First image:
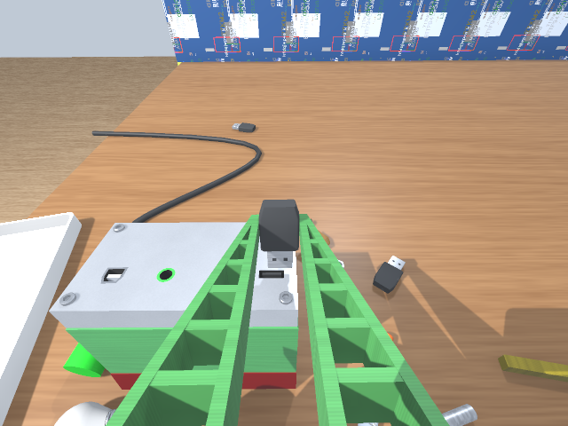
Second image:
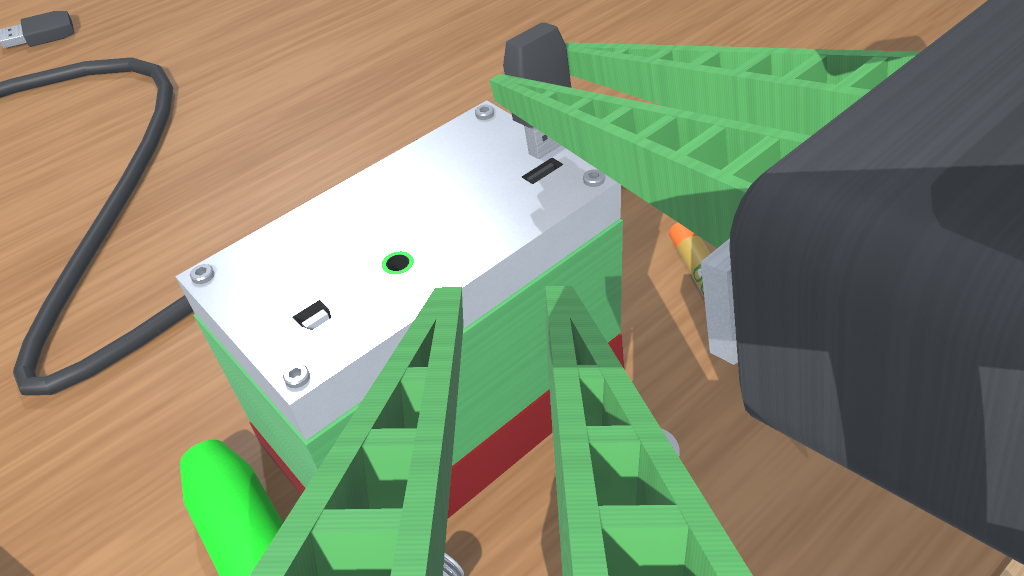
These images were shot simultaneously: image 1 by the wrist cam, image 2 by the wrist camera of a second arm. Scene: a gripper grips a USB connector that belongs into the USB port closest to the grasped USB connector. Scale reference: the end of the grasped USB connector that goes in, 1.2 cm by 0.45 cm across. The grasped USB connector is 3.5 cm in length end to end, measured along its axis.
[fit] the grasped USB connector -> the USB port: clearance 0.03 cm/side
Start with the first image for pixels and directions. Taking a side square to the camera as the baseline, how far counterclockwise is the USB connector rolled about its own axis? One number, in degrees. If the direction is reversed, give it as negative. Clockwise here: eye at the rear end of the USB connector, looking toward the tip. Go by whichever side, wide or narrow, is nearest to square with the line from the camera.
-1

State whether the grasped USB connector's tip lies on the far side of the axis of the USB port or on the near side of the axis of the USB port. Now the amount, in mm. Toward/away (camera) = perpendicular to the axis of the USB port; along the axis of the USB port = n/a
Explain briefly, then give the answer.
The first image: tip at (280, 265), USB port at (271, 274)
The second image: tip at (548, 147), USB port at (542, 170)
Let g be the gap along the axis, d the offset away from the first image's camera, and s the offset to the right in the first image
s ≈ 4.5 mm
In the first image it looks 4.1 mm out along the axis: 0.62 g + 0.79 d - 0.02 s = 4.1
In the second image it looks 2.2 mm across the axis (right is positive): -0.69 d + 0.72 s = 2.2
Solving: g = 4.8 mm, d = 1.5 mm
=> Far side, 1.5 mm

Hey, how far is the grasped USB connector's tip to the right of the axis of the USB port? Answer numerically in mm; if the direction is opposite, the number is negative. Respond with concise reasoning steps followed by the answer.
Tip at (280, 265), USB port at (271, 274)
Gap along the axis ≈ 4.9 mm
Pushed straight in, it lands at (280, 271)
Its miss has a component of 9.0 px right
Scale that way ≈ 2.0 px/mm
Offset = 9.0 / 2.0 = 4.5 mm
=> +4.5

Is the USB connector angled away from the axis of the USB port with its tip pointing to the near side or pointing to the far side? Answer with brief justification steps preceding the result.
If it were straight, the USB connector would be seen about 40° from end-on
It's seen about 46° from end-on
Its rear end leans 46 - 40 = 6° to the far side, so its tip points to the near side
=> Near side
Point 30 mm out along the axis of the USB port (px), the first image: (268, 229)
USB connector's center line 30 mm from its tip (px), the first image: (279, 213)
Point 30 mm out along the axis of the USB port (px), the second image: (536, 81)
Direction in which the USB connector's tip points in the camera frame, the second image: [0.15, 0.74, 0.65]
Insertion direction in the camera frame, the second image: [0.07, 0.69, 0.72]
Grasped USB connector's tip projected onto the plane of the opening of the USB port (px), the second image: (549, 161)
